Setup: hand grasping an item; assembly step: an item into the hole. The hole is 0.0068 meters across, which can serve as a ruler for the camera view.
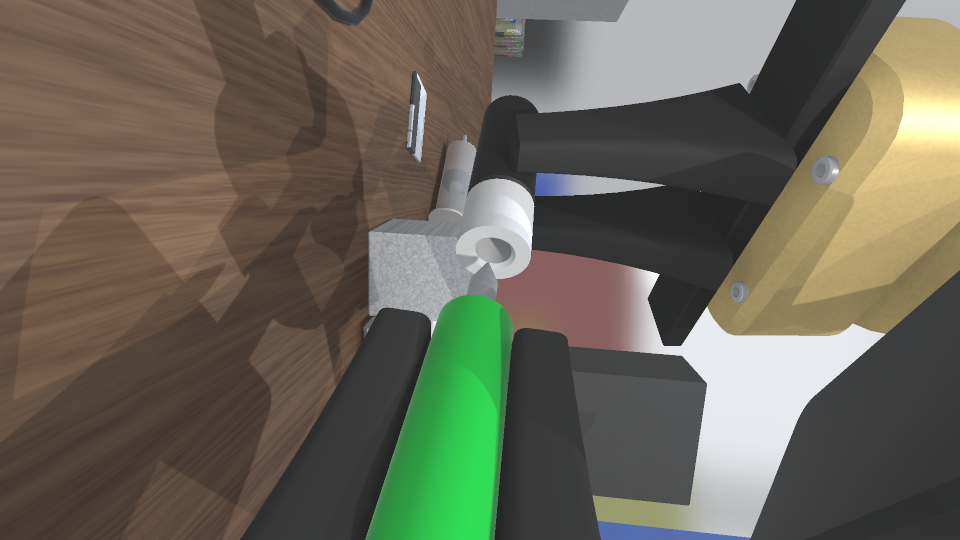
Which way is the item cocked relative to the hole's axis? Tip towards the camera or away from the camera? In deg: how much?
away, 19 degrees

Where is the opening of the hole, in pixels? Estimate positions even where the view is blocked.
(493, 253)

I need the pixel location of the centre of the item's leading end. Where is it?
(487, 264)

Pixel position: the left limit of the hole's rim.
(475, 251)

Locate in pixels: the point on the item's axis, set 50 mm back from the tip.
(437, 509)

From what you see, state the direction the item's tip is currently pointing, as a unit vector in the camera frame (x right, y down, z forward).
[0.10, -0.47, 0.87]

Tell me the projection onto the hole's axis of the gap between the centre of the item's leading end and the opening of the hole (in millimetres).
2.8 mm

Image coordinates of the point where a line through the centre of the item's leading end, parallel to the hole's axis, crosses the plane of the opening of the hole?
(489, 253)
